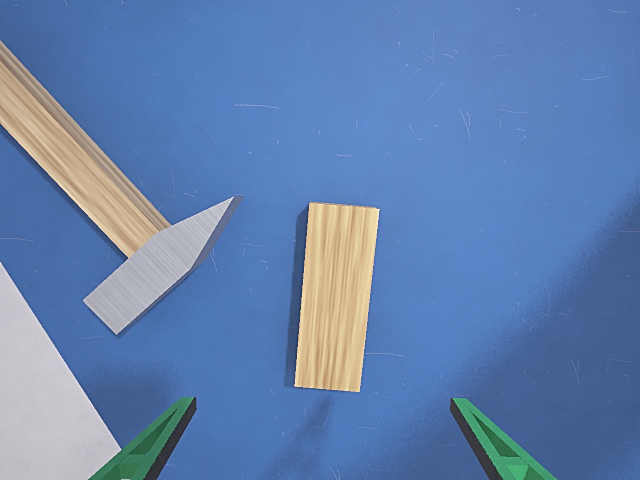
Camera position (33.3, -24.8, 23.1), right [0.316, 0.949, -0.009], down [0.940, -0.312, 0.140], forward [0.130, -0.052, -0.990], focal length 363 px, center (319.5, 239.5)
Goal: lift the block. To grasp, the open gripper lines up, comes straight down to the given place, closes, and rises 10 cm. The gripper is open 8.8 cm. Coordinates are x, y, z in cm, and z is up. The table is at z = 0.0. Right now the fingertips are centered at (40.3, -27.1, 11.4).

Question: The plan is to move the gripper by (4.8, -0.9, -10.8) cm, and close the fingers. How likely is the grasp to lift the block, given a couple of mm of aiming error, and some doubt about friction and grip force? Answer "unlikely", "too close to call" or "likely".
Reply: too close to call

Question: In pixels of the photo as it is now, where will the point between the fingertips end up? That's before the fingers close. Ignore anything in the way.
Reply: (332, 376)

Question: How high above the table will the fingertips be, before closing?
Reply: 0.6 cm

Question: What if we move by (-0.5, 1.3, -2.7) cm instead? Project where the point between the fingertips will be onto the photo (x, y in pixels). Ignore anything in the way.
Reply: (348, 346)

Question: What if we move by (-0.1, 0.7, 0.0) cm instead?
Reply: (339, 394)

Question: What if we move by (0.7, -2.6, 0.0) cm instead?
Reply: (258, 441)

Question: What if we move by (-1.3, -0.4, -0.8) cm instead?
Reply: (301, 362)

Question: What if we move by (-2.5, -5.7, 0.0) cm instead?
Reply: (145, 387)
